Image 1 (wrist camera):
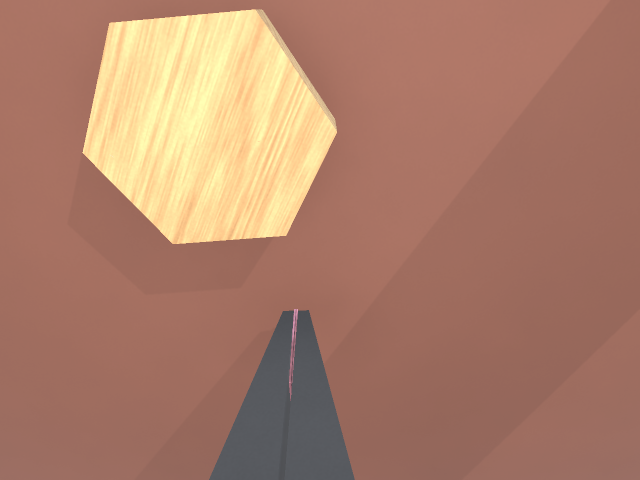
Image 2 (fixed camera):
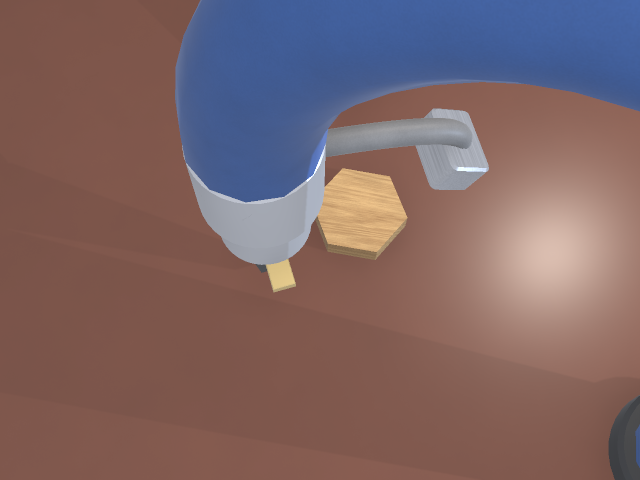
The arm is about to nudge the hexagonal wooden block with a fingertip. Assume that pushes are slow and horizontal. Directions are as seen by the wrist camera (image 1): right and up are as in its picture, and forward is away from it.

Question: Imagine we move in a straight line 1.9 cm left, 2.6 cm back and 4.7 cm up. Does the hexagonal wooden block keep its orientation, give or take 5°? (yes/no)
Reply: yes

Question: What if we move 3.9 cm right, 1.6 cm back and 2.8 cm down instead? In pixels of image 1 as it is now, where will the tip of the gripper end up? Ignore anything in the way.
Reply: (414, 423)

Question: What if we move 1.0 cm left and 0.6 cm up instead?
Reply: (270, 310)

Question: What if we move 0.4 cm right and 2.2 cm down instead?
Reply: (308, 387)

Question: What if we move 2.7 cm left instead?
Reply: (223, 325)
